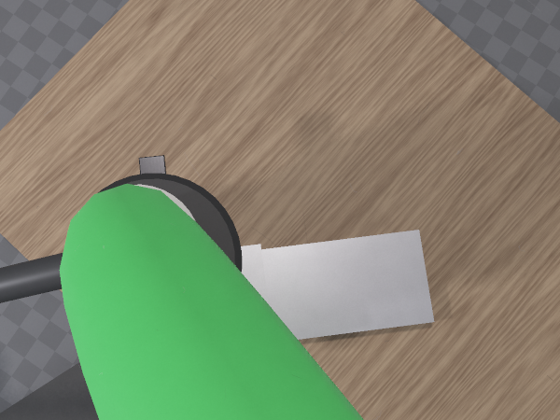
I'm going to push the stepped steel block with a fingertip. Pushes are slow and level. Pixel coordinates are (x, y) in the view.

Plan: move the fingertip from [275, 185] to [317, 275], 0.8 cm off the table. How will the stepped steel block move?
It slides, and turns clockwise by about 25° (seen from above).

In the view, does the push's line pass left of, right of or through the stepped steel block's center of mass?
Right of it

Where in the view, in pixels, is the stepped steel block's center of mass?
[284, 293]

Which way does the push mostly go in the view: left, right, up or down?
down
